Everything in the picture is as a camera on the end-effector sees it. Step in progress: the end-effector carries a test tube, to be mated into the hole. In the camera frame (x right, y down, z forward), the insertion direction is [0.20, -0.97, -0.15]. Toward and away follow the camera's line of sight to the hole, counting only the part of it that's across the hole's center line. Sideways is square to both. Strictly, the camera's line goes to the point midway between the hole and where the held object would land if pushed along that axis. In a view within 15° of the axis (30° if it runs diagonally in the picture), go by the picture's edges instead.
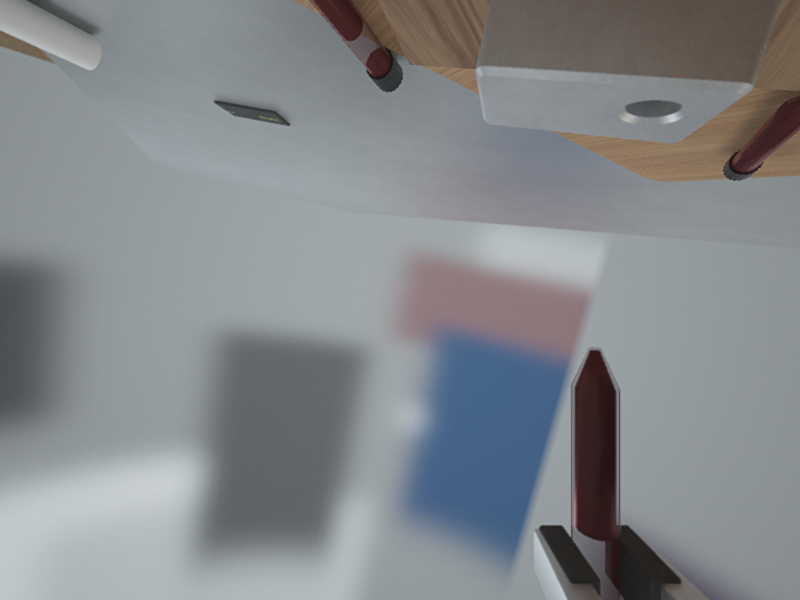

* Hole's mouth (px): (650, 113)
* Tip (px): (595, 347)
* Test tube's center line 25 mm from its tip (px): (595, 429)
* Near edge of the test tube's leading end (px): (594, 348)
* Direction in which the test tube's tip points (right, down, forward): [0.00, -1.00, 0.00]
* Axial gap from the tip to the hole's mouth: 69.5 mm
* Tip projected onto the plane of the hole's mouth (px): (664, 110)
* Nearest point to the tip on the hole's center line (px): (584, 343)
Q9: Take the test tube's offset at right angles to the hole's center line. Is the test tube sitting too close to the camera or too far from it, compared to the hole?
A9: Too close
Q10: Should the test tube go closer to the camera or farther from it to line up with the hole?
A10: Farther
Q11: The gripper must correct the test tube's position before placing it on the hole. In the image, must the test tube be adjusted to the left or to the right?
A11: To the left
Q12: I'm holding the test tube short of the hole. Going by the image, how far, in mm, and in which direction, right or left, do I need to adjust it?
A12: 3.1 mm, left
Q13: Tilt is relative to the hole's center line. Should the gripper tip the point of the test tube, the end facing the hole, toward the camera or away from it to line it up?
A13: Toward the camera
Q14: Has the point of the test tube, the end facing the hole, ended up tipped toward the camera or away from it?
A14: Away from it
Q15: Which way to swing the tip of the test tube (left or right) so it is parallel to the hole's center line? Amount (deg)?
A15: 14 deg right
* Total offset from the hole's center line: 3.8 mm
